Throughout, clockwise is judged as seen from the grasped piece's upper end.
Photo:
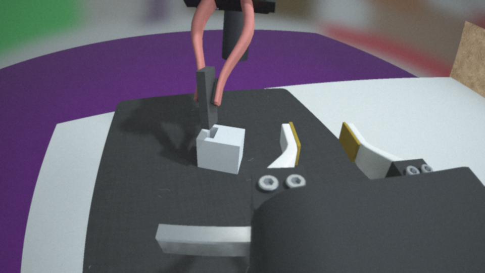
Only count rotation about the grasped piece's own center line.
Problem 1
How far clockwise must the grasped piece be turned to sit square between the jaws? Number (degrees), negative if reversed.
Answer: -9
